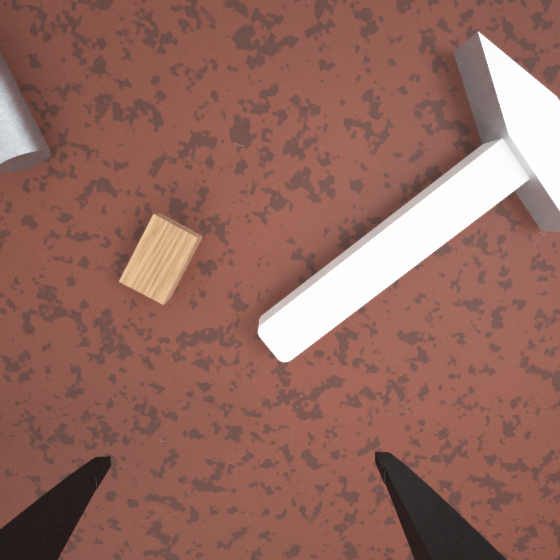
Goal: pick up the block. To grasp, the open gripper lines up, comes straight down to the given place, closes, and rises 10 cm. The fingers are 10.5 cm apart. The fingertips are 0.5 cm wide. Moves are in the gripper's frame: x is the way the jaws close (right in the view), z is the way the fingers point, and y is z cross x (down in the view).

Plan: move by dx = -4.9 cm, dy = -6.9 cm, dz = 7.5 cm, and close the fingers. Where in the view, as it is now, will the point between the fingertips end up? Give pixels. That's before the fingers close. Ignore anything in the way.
(158, 264)

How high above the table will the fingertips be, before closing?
1.3 cm

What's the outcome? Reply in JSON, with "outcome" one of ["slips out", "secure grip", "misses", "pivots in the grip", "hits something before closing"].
{"outcome": "secure grip"}
